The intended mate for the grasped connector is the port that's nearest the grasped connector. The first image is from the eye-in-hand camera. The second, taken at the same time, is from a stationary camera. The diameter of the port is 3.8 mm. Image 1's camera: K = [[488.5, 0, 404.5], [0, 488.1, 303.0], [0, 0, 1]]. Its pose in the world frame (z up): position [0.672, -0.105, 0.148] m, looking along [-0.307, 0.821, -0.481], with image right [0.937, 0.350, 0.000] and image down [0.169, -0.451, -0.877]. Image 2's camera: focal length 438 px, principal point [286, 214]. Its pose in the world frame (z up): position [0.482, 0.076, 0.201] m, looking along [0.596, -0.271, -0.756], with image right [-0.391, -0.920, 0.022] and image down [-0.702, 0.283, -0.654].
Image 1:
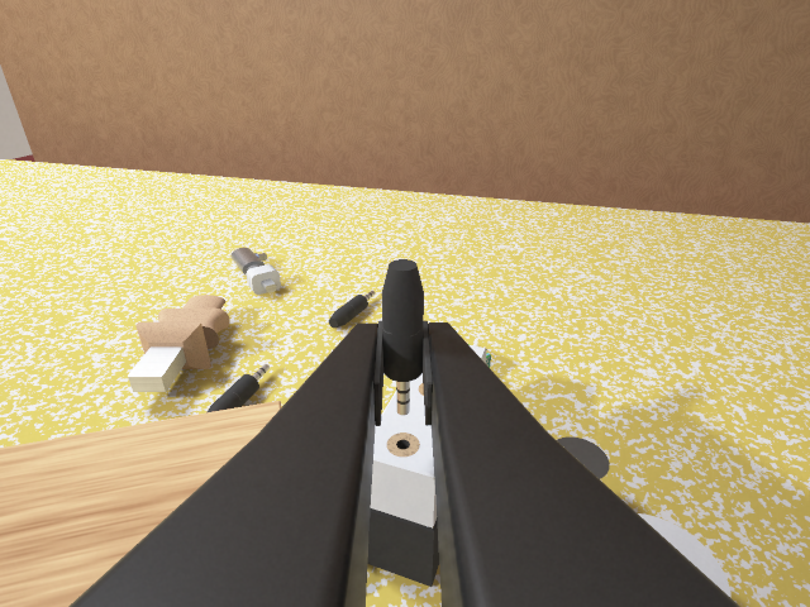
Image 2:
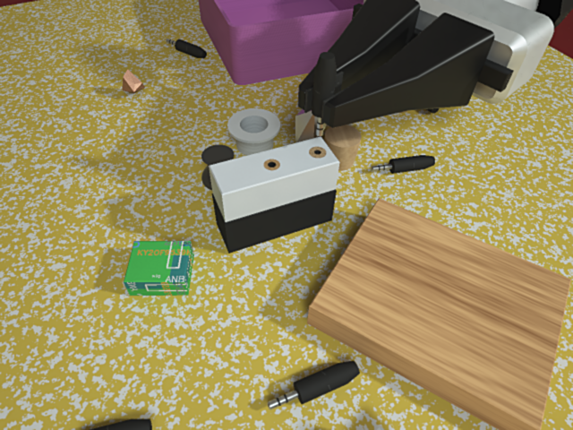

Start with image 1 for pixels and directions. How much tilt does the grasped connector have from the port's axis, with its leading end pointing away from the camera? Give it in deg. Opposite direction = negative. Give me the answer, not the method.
0
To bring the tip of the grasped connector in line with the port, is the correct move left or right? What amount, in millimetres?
0 mm
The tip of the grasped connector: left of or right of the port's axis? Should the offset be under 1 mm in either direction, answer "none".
none
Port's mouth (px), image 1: [403, 444]
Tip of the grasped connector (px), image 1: [403, 412]
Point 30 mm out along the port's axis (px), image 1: [403, 356]
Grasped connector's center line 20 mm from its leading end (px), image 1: [403, 350]
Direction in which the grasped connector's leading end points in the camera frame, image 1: [0.00, 0.88, 0.48]
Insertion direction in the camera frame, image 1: [0.00, 0.88, 0.48]
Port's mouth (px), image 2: [317, 152]
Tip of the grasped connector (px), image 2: [319, 134]
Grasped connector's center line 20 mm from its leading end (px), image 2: [322, 101]
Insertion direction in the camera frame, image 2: [-0.02, 0.65, 0.76]
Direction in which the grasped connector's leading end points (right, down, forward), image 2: [-0.02, 0.65, 0.76]
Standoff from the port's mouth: 12 mm
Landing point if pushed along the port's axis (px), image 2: [317, 152]
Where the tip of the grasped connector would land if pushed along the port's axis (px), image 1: [403, 444]
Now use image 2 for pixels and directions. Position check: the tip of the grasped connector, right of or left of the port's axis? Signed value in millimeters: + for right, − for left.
0
